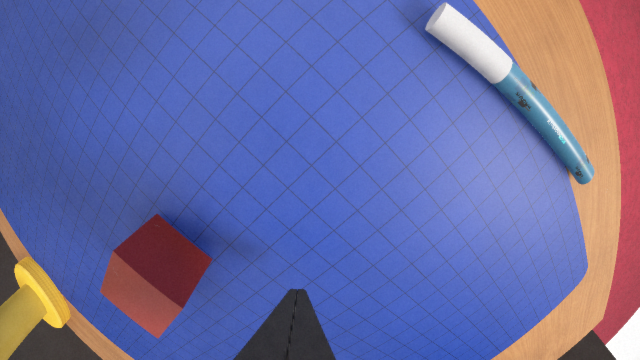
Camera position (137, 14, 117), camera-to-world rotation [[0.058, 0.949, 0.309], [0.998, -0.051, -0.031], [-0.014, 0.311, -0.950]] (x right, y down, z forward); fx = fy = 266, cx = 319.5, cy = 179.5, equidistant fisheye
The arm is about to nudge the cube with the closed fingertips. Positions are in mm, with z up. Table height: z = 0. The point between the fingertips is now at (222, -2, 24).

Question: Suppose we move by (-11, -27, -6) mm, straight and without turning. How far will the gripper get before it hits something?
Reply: All the way
